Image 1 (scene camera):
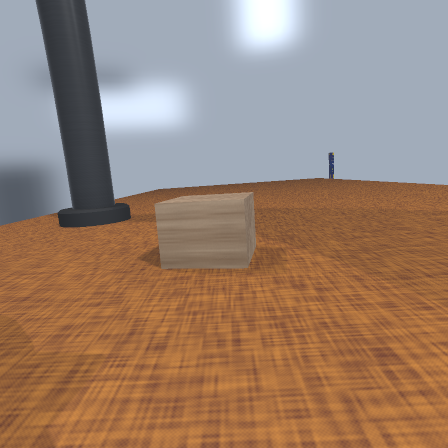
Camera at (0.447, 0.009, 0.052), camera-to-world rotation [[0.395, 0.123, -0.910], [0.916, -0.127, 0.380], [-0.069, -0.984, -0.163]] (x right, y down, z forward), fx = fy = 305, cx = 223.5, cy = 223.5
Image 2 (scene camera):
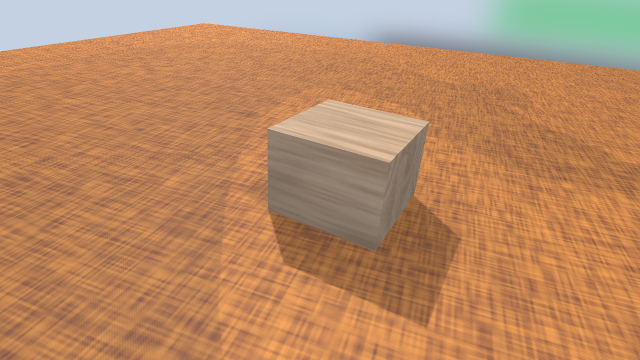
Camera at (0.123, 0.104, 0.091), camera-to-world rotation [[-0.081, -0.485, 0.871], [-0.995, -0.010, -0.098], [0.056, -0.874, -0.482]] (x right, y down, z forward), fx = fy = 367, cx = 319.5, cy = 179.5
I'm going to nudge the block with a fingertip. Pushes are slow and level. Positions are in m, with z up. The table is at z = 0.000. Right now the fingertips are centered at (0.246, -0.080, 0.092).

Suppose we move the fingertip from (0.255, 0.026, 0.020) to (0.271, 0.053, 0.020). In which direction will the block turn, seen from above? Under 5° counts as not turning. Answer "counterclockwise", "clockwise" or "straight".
counterclockwise

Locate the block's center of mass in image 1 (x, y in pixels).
(211, 227)
